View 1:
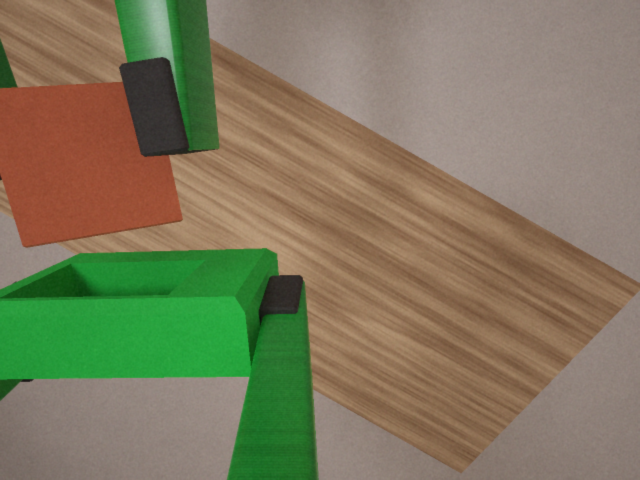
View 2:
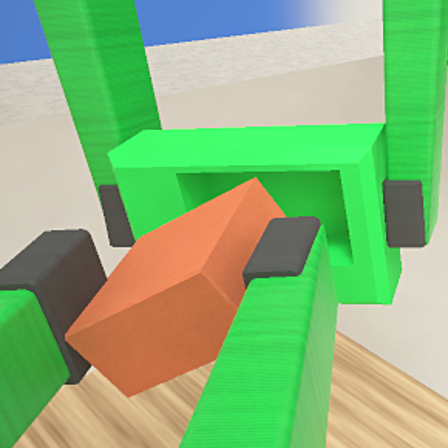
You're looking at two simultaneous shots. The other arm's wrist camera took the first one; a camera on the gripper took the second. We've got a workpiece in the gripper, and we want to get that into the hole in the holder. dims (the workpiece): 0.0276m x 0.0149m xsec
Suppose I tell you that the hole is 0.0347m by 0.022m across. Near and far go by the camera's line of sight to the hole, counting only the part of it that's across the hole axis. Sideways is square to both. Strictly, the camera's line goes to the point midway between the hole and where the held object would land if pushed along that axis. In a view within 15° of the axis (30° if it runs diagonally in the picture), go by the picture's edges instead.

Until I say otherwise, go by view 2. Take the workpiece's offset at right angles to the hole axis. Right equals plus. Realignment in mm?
4.7 mm

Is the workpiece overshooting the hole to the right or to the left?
left

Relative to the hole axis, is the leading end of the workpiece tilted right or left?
Left

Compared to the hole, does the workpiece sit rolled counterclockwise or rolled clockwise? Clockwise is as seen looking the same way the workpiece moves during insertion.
Counterclockwise

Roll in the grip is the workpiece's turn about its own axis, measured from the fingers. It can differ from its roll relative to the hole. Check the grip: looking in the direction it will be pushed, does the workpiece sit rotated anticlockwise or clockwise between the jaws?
It sits rotated anticlockwise between the jaws.

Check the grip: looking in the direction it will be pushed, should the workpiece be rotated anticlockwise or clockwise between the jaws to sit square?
It should be rotated clockwise between the jaws.
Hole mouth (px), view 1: (113, 277)
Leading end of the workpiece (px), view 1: (113, 230)
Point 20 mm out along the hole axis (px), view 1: (94, 187)
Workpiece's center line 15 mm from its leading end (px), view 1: (94, 156)
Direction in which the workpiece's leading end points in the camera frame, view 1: [0.14, 0.97, 0.21]
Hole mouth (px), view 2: (266, 220)
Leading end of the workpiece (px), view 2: (221, 236)
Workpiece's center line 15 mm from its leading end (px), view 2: (191, 287)
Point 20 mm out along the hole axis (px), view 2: (223, 275)
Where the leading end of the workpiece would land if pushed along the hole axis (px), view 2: (245, 208)
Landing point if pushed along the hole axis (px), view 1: (123, 281)

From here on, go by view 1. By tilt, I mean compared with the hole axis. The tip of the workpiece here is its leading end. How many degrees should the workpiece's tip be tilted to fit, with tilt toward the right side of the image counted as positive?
-3°
